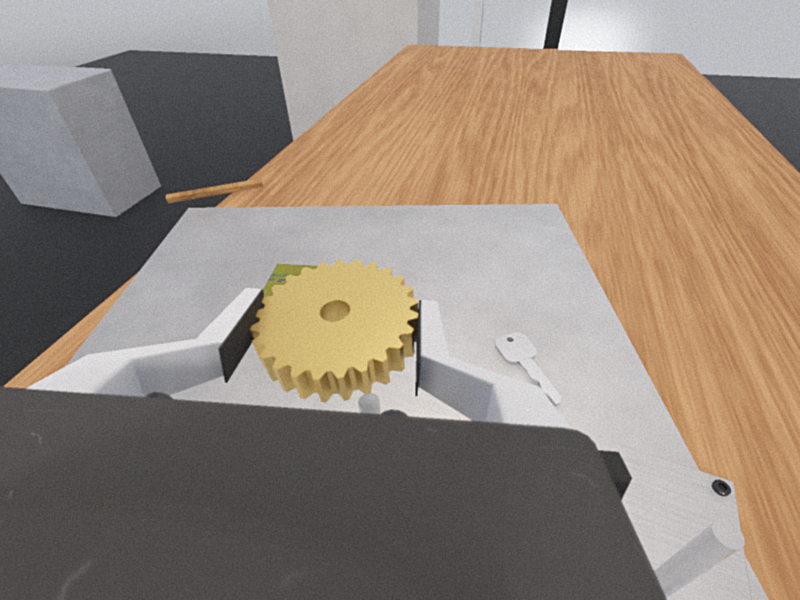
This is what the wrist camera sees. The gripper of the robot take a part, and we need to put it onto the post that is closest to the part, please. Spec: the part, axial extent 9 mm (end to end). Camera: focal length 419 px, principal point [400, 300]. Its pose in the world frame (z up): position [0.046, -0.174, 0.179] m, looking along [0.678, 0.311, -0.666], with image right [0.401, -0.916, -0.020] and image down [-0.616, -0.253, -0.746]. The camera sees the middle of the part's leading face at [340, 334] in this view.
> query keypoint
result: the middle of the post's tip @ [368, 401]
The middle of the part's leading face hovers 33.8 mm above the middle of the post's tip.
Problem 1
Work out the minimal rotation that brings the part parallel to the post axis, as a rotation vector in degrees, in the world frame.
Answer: [2, 3, 0]
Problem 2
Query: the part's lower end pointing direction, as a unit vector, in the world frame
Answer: [0.05, -0.03, -1.00]
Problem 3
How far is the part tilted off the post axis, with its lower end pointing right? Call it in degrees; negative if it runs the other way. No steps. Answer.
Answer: 3
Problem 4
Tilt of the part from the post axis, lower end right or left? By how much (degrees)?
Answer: right, 3°
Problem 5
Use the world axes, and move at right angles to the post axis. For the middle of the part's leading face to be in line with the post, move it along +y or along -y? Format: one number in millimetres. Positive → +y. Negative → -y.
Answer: -4
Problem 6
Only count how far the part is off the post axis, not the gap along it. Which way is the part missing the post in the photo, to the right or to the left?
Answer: It's missing it to the left.
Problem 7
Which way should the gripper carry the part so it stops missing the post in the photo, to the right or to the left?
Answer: It should carry it to the right.
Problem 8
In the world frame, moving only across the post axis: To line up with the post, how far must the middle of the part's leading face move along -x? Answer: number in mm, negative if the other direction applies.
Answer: -4
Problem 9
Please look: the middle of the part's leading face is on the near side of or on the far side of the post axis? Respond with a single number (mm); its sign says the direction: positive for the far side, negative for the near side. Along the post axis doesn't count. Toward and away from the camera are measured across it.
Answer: -1
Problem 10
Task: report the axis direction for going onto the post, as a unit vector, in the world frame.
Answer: [0.00, 0.00, -1.00]
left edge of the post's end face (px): [358, 403]
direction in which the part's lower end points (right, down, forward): [0.07, 0.72, 0.69]
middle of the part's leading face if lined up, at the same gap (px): [360, 329]
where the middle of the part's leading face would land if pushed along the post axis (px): [352, 406]
